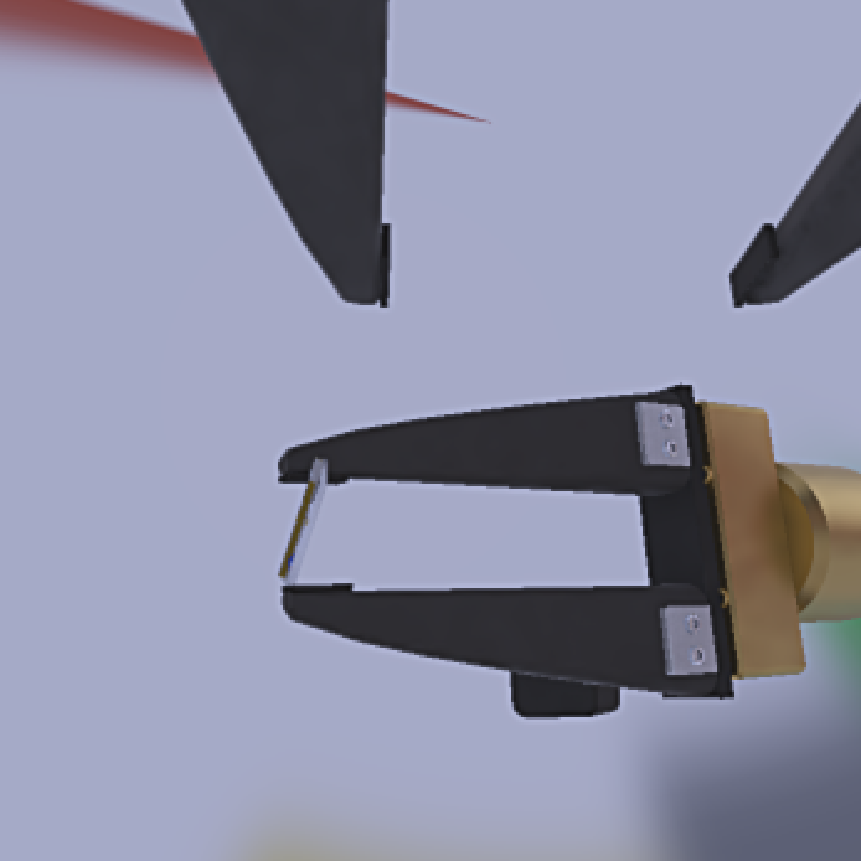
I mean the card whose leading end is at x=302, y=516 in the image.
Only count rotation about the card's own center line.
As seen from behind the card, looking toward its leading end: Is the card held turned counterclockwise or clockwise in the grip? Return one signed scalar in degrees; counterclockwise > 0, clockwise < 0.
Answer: 19.9

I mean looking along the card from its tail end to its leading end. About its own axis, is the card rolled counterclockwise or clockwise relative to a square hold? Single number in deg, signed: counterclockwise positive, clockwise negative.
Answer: 19.9

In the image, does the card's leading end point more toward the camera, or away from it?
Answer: toward

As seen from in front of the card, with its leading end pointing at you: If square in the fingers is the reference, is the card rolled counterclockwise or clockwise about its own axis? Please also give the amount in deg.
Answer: 19.9 degrees clockwise

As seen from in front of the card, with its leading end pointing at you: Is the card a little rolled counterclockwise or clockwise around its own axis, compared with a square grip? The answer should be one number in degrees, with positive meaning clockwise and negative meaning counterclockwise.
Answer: 19.9
